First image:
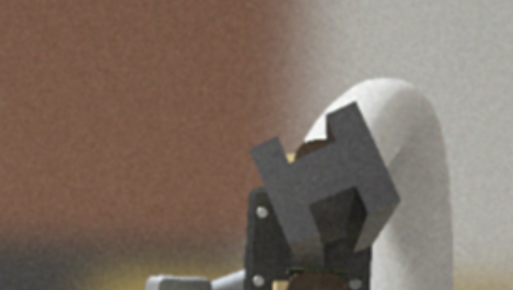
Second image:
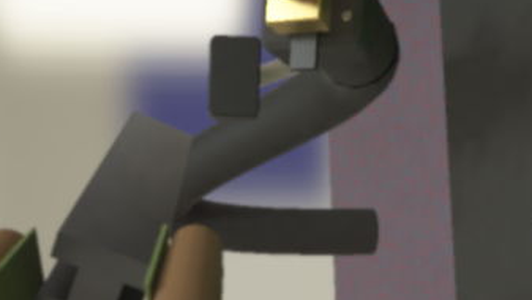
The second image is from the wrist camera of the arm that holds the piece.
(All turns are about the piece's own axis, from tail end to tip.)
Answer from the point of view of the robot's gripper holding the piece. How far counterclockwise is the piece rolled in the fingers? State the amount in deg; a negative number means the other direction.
-24
